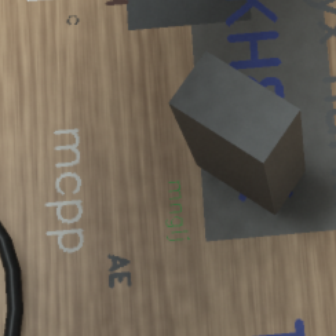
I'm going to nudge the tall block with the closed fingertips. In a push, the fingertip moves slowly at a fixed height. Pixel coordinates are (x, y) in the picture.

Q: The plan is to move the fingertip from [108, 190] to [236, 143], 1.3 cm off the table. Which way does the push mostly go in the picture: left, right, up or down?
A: right

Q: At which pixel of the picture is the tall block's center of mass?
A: [243, 140]

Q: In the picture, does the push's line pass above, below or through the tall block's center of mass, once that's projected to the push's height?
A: Above it

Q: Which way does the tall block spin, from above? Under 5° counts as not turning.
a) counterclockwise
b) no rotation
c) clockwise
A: c
